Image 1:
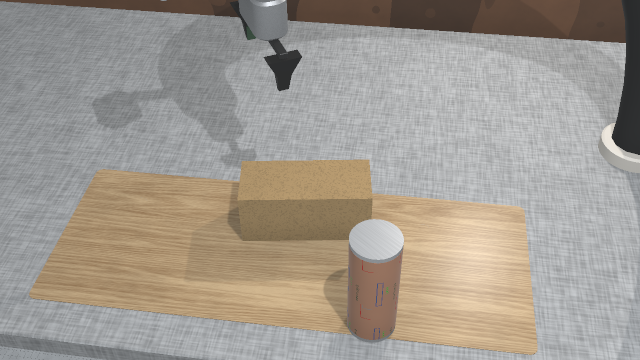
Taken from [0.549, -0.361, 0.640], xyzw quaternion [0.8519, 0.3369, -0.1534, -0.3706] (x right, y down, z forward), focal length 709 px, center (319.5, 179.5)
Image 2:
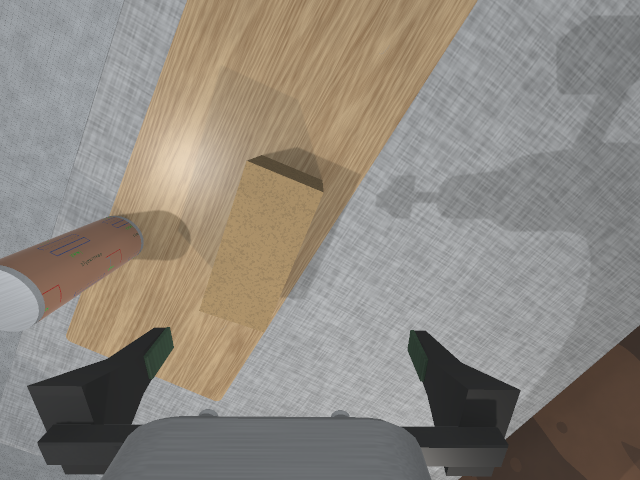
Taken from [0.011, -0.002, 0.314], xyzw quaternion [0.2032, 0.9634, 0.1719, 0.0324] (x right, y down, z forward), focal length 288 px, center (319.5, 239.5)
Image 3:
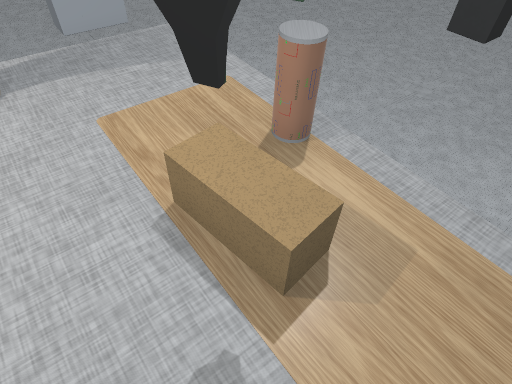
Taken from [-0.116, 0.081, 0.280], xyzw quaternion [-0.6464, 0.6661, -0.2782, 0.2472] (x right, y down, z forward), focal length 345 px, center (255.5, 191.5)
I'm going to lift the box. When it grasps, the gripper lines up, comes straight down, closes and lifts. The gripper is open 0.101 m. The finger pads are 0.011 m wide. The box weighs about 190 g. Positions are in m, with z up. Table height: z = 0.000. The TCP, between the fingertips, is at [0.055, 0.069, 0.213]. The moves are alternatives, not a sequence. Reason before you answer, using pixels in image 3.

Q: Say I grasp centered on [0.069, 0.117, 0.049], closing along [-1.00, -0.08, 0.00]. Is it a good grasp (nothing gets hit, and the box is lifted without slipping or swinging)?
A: Open fingertips: [196, 181] and [196, 275]
Their height above the table: 0.049 m
Way in: a finger hits the box at [188, 165].
Answer: No.

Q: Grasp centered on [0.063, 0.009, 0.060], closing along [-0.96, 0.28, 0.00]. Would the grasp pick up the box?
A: Open fingertips: [317, 270] and [330, 177]
Their height above the table: 0.060 m
Way in: clear.
The fingers overlap it by 0.010 m from their tips.
They meet a corner or a slope.
That's too steep for friction to hold.
Answer: No

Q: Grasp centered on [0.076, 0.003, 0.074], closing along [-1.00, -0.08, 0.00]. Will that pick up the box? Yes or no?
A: Open fingertips: [318, 155] and [352, 245]
Their height above the table: 0.074 m
Way in: clear.
Between the pads: nothing. They close 0.005 m short of it.
Answer: No

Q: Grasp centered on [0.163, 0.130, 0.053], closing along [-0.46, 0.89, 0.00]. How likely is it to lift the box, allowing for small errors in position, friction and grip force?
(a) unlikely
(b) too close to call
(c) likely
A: Open fingertips: [140, 163] and [233, 134]
Their height above the table: 0.053 m
Way in: clear.
The fingers overlap it by 0.017 m from their tips.
They meet a corner or a slope.
That's too steep for friction to hold.
Answer: a

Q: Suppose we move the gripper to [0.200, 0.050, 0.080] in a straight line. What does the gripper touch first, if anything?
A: Path of the gripper's tip: [262, 32] to [267, 106]
Height above the table: 0.213 m to 0.080 m
After 0.175 m, a finger hits the can at [296, 38].
Answer: The can

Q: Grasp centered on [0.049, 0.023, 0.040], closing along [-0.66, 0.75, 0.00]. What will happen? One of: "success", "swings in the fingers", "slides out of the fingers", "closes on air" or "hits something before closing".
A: Open fingertips: [265, 283] and [343, 215]
Their height above the table: 0.040 m
Way in: clear.
The fingers overlap it by 0.030 m from their tips.
Width at the pads: 0.068 m
Once gripped, the pads press on it head-on.
Weight: about 190 g
Center of mass: [247, 201], 0.076 m horizontally from the middle of where it's gripped
The pads can hold that.
Answer: success
